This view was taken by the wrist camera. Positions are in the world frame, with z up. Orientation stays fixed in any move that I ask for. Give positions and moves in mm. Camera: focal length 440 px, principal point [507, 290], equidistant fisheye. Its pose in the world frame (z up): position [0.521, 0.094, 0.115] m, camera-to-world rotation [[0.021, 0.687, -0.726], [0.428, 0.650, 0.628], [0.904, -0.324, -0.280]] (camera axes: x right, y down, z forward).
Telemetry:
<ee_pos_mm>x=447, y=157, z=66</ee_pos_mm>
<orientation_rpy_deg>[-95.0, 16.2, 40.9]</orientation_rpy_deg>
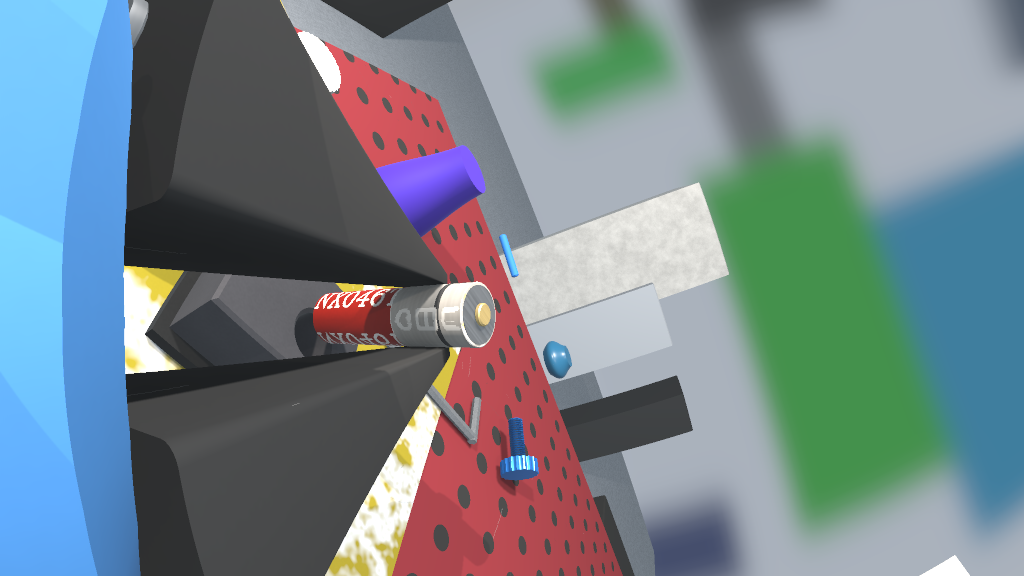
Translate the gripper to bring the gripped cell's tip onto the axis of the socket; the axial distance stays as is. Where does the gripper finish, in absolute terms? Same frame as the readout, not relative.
x=452, y=157, z=66
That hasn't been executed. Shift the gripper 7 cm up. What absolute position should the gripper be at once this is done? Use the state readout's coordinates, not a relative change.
x=447, y=157, z=136
